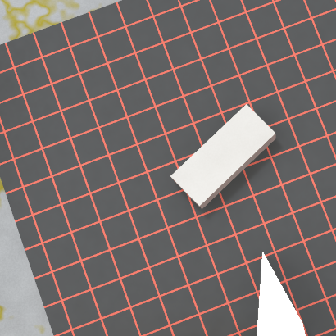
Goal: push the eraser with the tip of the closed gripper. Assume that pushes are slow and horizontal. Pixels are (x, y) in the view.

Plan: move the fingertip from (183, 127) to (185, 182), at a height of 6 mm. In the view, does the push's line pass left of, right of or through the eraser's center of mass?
Left of it

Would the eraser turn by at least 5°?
Yes.
